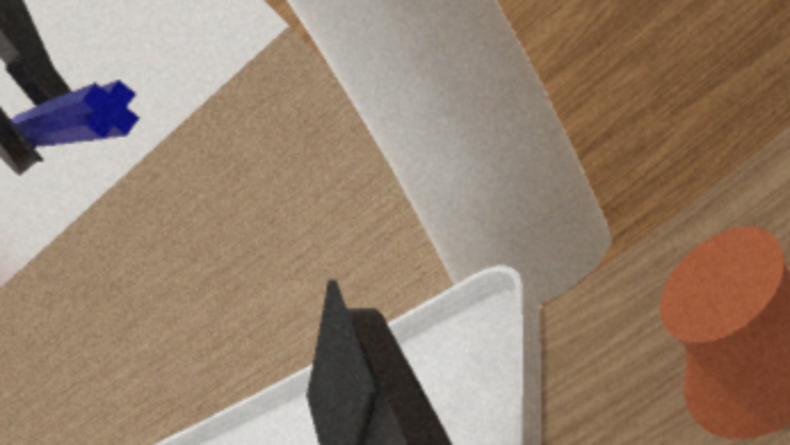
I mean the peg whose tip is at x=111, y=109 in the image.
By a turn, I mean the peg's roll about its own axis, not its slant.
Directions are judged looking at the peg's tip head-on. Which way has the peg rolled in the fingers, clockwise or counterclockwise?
Counterclockwise

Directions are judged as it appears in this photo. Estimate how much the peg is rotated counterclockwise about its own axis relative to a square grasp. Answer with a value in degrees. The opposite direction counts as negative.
13

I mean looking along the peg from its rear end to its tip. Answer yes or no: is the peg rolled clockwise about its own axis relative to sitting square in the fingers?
Yes
